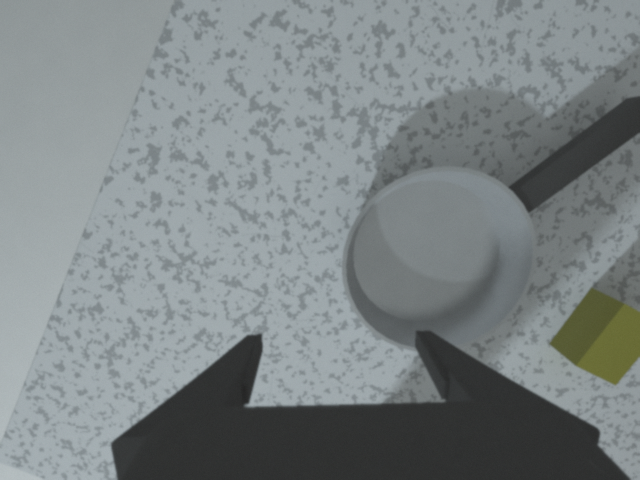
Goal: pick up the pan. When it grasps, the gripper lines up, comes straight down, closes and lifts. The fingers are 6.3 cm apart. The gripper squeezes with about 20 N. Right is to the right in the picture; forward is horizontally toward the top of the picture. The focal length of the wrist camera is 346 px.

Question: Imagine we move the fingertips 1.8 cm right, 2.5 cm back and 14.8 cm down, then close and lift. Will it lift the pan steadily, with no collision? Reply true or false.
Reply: false
